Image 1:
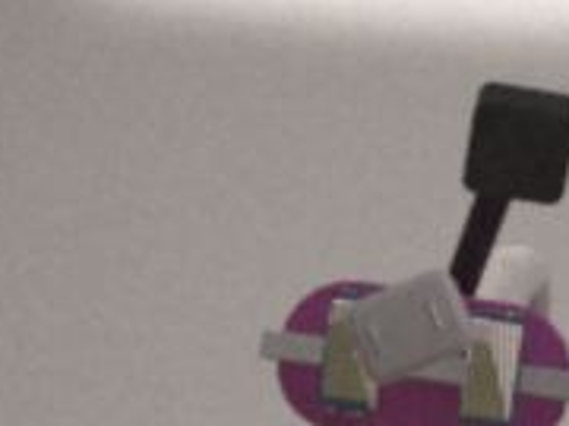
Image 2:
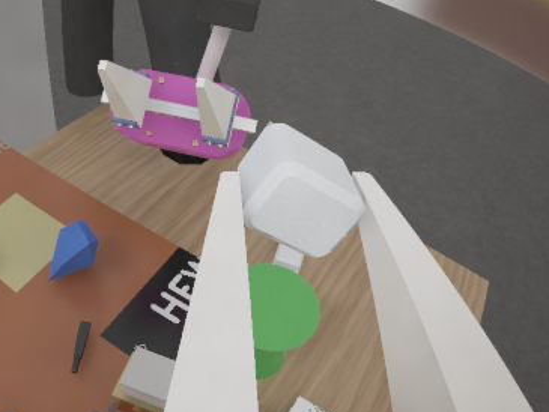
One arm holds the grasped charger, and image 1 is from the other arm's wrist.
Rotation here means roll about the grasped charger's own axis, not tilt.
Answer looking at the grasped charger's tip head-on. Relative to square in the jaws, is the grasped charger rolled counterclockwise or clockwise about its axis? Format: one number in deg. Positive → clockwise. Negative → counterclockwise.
-31
